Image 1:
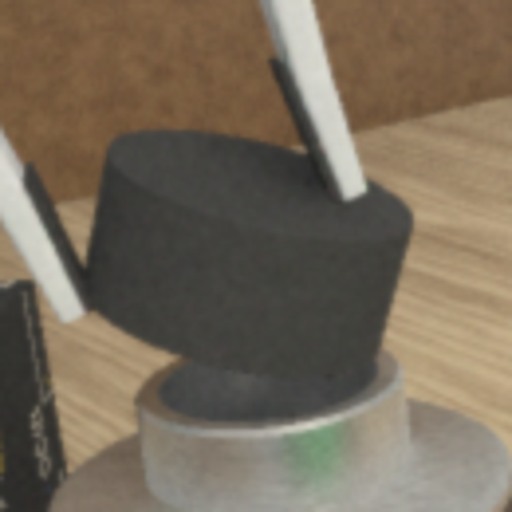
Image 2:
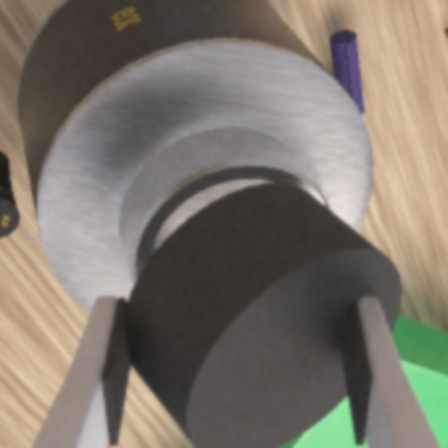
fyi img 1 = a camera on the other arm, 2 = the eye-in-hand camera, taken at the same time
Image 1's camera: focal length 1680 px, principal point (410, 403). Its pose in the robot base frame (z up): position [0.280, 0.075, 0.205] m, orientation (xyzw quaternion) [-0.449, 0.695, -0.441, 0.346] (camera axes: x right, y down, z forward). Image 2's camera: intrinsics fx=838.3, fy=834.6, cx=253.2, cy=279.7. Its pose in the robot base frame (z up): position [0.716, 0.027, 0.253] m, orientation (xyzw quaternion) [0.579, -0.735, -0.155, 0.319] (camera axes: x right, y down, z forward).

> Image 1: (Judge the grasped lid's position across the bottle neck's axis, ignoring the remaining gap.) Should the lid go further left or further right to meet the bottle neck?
right
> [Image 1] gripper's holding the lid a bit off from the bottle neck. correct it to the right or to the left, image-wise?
to the right
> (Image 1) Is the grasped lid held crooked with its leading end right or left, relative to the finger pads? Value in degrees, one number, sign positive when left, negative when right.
35
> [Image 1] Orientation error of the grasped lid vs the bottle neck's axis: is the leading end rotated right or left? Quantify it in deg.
19 deg left
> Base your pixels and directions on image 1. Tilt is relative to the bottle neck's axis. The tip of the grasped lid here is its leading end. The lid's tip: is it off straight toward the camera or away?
Away, by 3°.
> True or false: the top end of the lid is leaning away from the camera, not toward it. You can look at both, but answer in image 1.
False
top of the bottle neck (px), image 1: (268, 378)
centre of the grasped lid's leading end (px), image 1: (232, 313)
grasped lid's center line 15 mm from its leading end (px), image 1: (249, 241)
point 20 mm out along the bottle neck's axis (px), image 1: (256, 283)
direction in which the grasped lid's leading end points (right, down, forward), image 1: [-0.25, 0.89, 0.37]
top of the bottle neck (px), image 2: (236, 254)
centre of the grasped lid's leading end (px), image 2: (230, 289)
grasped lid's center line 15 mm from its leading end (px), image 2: (268, 327)
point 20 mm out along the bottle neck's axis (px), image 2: (259, 302)
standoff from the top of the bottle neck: 14 mm
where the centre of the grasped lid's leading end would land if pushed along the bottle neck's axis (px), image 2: (215, 255)
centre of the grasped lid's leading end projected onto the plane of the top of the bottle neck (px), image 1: (241, 381)
